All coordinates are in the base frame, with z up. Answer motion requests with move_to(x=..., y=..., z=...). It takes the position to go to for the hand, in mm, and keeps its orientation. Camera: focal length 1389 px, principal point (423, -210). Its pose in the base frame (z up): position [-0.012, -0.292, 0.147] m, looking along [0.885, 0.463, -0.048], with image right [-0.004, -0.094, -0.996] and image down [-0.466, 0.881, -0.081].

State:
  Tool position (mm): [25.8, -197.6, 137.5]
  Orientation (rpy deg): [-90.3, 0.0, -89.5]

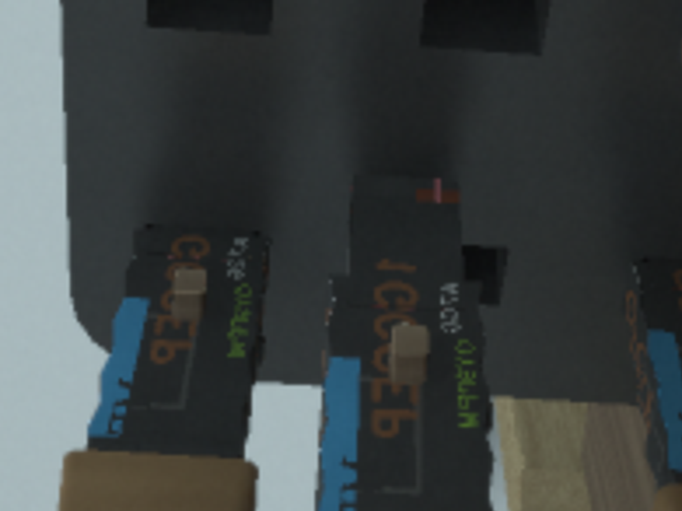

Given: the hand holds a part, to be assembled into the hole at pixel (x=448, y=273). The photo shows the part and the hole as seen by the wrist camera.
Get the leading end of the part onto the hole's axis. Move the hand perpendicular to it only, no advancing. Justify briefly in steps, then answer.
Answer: Now at [25.8, -197.6, 137.5]
Move by [0.0, 10.8, -5.5]
x: 25.8 + 0.0 = 25.8
y: -197.6 + 10.8 = -186.8
z: 137.5 - 5.5 = 132.0
=> move_to(x=25.8, y=-186.8, z=132.0)
